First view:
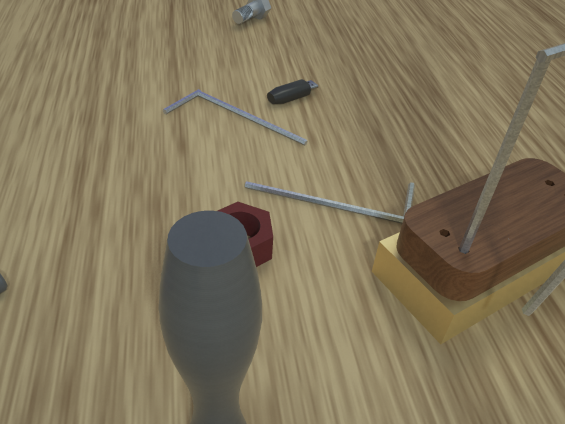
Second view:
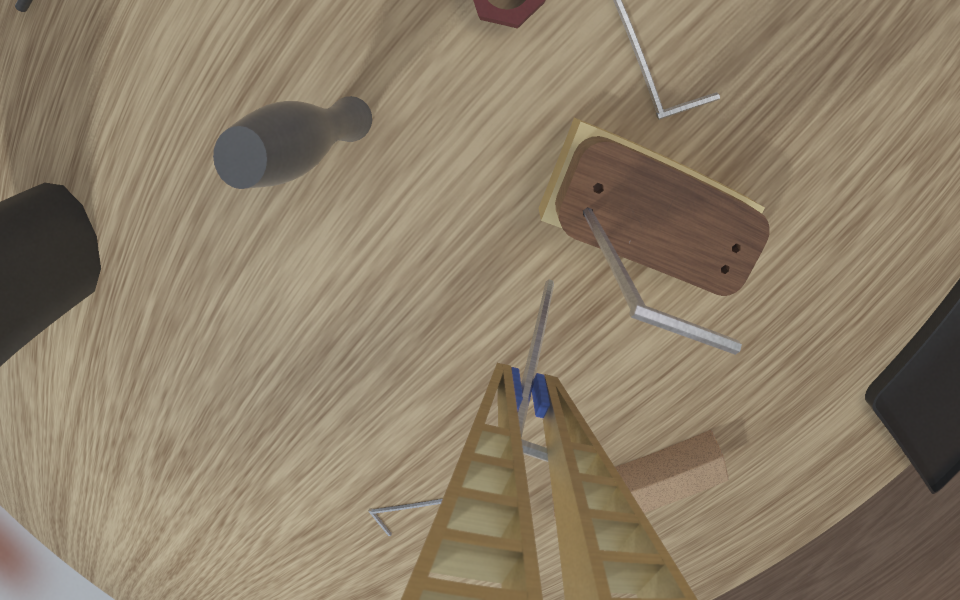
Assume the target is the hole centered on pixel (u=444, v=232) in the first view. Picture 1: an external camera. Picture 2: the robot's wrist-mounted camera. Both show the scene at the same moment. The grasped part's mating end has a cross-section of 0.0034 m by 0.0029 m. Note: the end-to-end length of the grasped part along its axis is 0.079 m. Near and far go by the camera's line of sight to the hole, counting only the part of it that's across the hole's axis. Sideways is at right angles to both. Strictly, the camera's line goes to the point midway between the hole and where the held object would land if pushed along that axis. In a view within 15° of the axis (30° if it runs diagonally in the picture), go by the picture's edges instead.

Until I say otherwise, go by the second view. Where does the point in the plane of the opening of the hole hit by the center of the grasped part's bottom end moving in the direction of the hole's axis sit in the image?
(549, 282)
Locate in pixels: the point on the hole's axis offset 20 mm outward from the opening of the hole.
(609, 203)
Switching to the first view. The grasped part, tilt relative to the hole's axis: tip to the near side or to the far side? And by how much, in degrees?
11° to the far side
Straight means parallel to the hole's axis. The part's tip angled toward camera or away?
away
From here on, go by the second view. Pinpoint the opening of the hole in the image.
(598, 188)
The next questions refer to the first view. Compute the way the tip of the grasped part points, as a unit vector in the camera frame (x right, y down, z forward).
[-0.02, 0.59, 0.81]
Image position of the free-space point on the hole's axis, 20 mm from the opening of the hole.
(460, 191)
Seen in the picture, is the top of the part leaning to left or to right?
right
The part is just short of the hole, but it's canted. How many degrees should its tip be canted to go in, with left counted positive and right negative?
-4°
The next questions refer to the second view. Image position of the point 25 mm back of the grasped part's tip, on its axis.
(541, 320)
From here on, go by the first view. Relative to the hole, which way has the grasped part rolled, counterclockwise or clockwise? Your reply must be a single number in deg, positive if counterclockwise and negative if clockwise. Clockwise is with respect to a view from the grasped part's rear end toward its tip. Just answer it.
+2
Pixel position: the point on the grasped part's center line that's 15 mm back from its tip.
(546, 289)
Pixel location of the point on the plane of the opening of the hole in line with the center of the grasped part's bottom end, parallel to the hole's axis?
(526, 312)
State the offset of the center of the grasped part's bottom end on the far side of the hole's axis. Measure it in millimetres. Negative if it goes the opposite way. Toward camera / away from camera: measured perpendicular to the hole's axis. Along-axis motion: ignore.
-19.2
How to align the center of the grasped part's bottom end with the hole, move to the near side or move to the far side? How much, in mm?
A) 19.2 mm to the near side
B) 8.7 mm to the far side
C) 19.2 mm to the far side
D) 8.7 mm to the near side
C
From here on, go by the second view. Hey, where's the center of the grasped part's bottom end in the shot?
(549, 282)
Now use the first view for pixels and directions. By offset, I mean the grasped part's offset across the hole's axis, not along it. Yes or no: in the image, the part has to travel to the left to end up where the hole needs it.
Yes
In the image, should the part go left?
Yes
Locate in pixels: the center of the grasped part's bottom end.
(526, 311)
